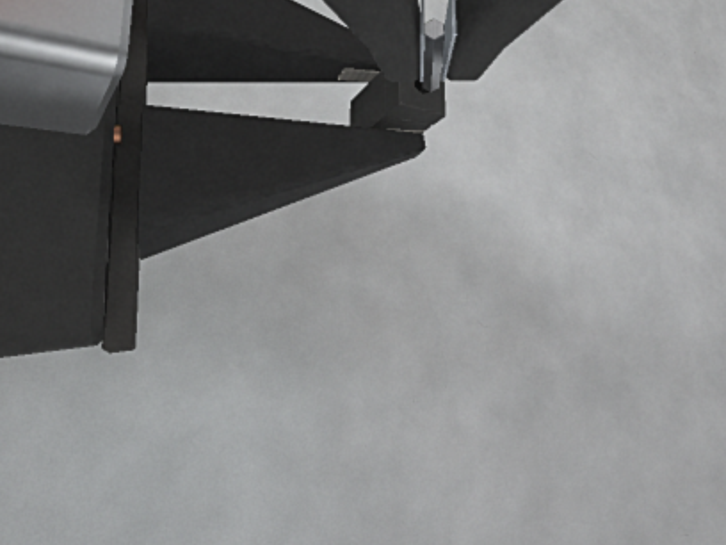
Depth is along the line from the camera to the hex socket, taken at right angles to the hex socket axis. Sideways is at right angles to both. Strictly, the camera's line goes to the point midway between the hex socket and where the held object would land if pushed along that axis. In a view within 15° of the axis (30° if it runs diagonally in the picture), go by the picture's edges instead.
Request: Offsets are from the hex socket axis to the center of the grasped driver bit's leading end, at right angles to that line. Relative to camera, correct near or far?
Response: Near
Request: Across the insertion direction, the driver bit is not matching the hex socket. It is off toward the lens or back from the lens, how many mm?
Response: Back from the lens, 1.3 mm.
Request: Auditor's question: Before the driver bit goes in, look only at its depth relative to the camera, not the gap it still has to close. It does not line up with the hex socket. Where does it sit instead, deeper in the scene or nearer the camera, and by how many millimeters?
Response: Deeper in the scene, 1.3 mm
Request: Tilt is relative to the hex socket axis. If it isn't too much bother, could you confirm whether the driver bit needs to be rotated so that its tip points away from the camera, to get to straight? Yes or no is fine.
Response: No
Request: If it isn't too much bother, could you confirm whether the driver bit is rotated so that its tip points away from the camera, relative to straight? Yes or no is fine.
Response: Yes
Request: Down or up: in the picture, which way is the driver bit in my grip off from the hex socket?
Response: down
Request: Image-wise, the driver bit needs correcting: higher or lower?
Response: Higher
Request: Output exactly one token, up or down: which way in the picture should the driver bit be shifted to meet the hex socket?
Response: up
